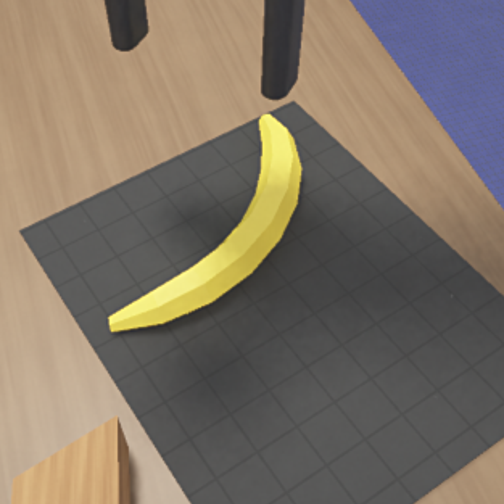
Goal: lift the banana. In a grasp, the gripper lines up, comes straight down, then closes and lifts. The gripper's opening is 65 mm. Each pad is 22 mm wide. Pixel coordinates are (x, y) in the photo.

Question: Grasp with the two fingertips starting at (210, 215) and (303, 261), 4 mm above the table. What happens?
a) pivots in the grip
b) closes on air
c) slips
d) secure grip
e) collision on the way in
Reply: d
